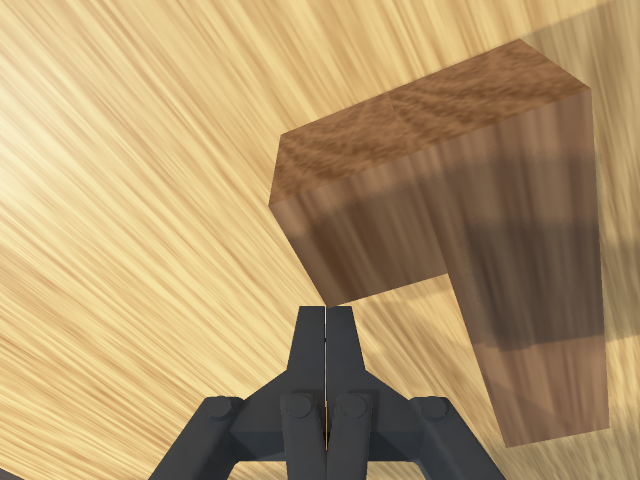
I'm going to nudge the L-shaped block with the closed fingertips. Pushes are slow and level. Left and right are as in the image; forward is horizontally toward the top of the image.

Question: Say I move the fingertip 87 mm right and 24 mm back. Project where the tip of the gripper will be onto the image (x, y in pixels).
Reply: (631, 380)

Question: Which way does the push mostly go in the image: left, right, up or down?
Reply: right

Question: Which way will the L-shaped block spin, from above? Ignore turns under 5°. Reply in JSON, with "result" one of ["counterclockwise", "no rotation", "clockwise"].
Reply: {"result": "counterclockwise"}

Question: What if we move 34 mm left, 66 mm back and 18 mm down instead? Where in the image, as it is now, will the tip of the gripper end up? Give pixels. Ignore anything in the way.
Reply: (232, 407)

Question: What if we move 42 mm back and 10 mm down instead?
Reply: (324, 386)
